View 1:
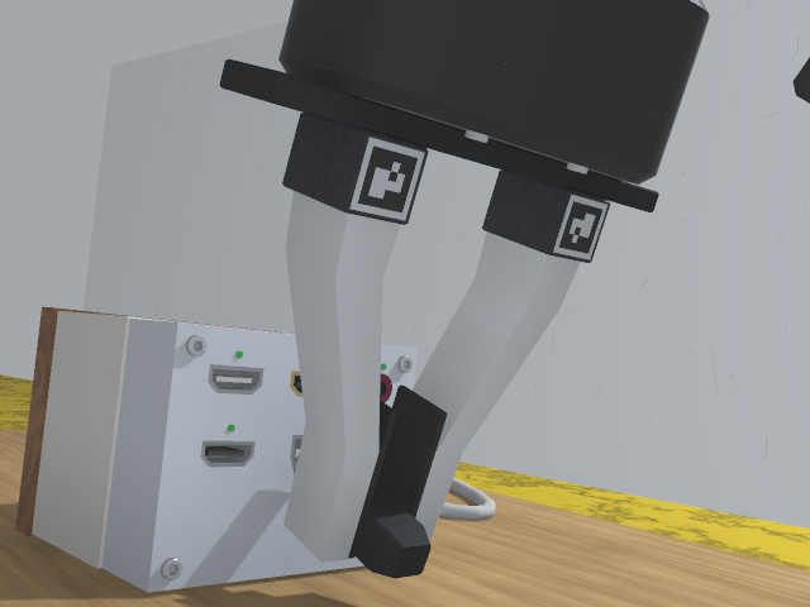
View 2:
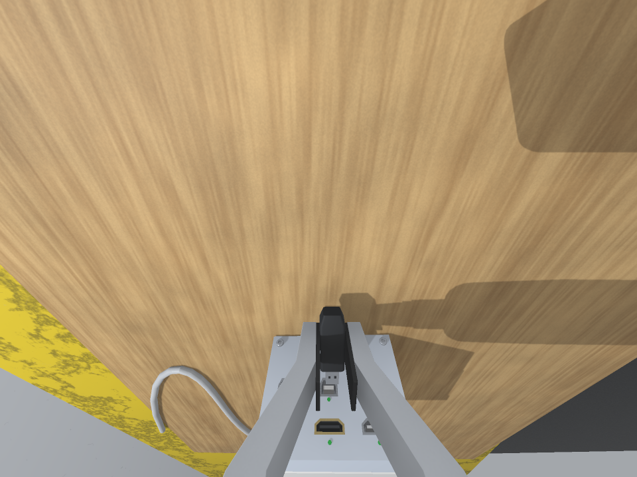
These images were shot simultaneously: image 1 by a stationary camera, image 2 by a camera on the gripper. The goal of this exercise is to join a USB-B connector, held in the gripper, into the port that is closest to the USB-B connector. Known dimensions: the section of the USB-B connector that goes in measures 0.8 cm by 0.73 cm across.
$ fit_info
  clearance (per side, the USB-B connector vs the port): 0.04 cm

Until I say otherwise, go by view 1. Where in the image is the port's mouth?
(306, 453)

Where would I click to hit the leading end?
(305, 465)

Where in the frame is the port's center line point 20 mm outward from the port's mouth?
(351, 464)

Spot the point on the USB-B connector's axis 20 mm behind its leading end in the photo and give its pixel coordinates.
(344, 501)

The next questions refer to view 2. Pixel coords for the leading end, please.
(331, 379)

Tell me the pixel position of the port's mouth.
(328, 386)

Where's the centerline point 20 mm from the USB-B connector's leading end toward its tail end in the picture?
(331, 353)

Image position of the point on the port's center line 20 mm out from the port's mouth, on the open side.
(327, 371)

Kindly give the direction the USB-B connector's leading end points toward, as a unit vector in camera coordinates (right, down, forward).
[0.02, 0.96, 0.28]

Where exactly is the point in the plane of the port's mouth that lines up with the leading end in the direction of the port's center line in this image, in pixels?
(332, 381)

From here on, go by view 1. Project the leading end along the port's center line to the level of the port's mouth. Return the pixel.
(299, 464)

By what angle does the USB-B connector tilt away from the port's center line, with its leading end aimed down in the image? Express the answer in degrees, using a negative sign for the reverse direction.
-19

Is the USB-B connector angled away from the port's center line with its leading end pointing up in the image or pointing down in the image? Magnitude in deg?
Up, 19 degrees

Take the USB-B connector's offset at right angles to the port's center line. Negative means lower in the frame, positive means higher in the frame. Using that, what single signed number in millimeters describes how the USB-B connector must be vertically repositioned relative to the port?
+3.4 mm

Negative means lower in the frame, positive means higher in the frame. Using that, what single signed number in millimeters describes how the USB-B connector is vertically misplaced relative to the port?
-3.4 mm

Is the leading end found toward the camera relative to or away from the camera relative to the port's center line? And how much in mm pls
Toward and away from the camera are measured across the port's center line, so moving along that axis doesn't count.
Toward, 1.6 mm

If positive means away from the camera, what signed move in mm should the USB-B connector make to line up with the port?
+1.6 mm
